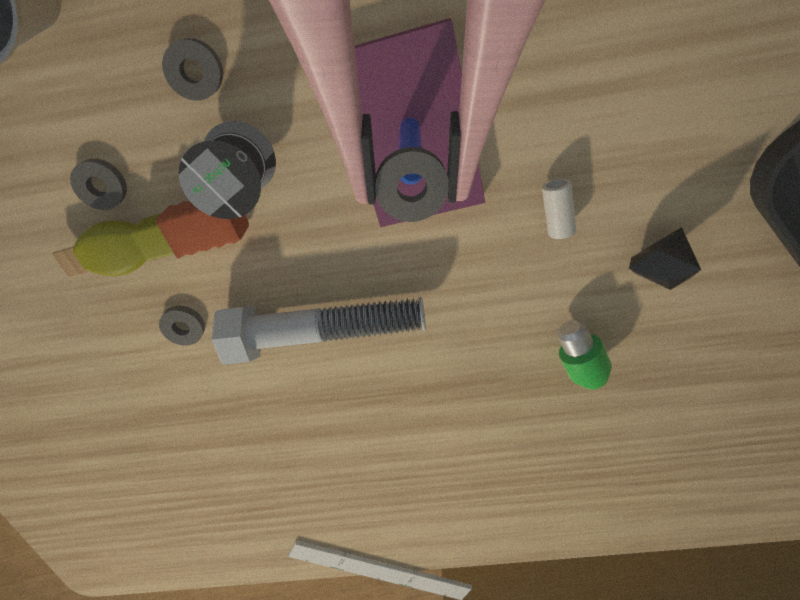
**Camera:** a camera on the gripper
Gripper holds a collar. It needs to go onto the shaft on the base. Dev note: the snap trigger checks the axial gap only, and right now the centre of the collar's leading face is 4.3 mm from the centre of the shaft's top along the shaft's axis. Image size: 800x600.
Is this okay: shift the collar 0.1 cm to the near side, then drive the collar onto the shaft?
Not yet. Swing the collar's rear end 3.4 degrees left, pivoting on its leading end. Then make that move, and push it straight on.
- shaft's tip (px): (410, 173)
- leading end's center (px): (411, 182)
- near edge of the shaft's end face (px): (410, 166)
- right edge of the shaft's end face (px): (418, 173)
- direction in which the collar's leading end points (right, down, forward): [-0.04, -0.54, 0.84]
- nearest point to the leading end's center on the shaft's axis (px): (410, 178)
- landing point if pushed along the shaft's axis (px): (410, 177)
